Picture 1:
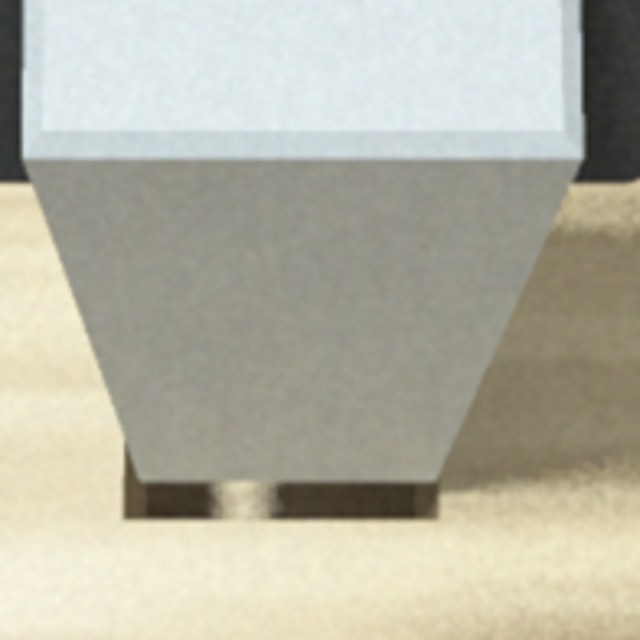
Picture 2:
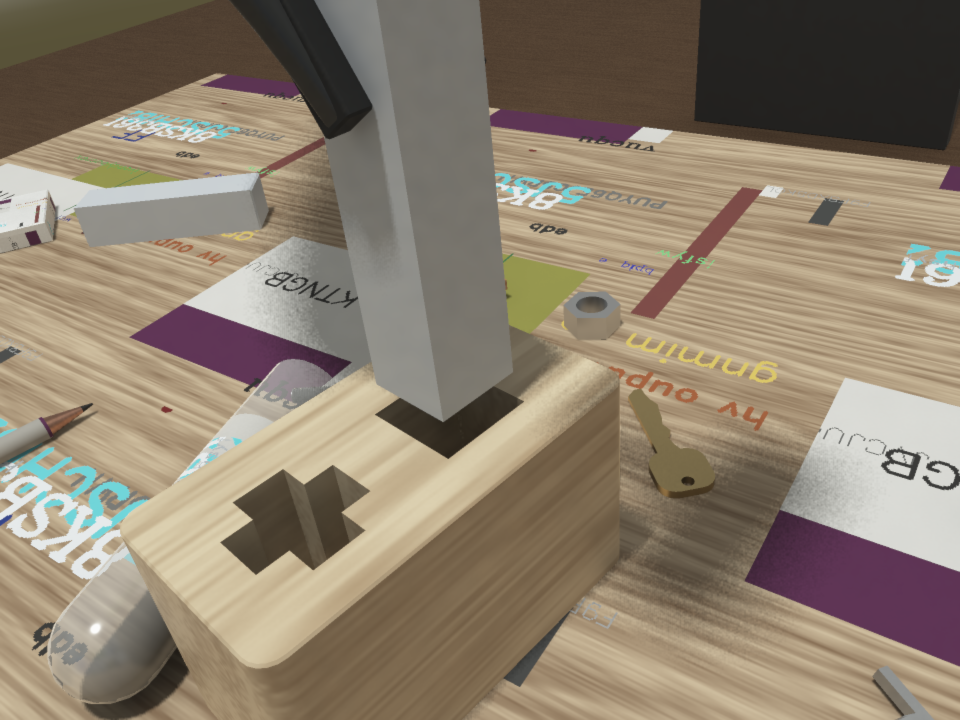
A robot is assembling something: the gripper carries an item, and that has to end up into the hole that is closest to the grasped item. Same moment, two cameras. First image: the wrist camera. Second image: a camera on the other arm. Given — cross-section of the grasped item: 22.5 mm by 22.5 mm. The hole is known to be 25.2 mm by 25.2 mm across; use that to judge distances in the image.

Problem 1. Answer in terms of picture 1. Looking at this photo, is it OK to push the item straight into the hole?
Yes. It's lined up and straight, so slide it straight in.
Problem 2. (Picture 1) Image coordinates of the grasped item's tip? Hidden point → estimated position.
(287, 339)
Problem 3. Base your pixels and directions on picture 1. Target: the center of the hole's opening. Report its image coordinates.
(281, 365)
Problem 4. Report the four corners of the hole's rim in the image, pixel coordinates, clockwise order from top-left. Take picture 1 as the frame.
(125, 212), (436, 212), (439, 521), (122, 521)
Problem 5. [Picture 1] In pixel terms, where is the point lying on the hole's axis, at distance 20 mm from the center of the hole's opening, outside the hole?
(281, 313)
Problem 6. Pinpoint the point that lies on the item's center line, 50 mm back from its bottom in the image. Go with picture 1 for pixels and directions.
(293, 165)
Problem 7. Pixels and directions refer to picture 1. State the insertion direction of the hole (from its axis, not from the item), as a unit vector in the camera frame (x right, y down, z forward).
[0.00, 0.15, 0.99]
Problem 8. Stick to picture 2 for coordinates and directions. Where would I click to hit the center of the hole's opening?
(449, 408)
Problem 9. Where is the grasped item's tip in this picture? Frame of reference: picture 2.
(444, 381)
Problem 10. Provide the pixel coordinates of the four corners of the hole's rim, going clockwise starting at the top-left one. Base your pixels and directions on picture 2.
(374, 414), (450, 364), (524, 401), (448, 459)
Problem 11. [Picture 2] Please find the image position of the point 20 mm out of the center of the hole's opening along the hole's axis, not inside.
(438, 338)
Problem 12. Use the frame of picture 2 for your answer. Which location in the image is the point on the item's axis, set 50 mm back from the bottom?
(414, 179)
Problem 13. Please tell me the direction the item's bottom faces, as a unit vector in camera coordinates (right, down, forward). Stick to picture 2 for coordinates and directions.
[0.10, 0.81, 0.58]
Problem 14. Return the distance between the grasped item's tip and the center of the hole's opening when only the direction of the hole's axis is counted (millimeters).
7 mm
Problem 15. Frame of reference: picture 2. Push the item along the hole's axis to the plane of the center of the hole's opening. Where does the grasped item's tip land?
(448, 406)
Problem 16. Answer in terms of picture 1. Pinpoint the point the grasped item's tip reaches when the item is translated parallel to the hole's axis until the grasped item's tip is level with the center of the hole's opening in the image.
(287, 357)
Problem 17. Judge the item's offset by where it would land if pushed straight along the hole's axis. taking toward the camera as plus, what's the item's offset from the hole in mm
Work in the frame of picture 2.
-1 mm
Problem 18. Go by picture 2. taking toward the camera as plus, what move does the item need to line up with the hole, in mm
+1 mm
